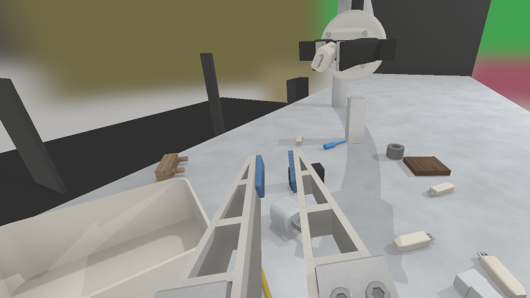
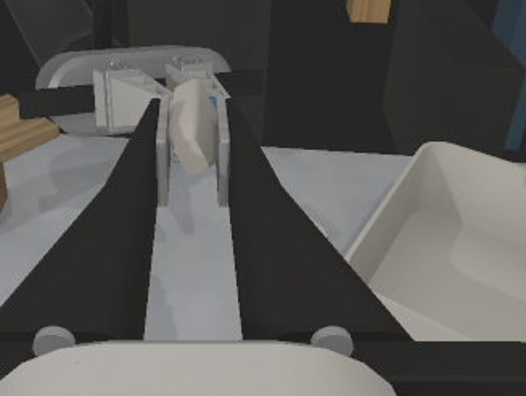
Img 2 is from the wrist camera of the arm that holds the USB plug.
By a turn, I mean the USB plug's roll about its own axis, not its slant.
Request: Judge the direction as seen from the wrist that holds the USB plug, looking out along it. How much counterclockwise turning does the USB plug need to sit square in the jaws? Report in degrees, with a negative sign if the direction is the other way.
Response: -26

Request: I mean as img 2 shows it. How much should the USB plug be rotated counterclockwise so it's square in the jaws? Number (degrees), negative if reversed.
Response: -26

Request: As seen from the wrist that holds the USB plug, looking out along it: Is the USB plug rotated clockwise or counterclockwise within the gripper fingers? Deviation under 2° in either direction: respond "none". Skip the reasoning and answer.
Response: counterclockwise

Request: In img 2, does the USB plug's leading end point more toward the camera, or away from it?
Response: away

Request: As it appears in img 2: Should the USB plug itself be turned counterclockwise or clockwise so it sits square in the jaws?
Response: clockwise
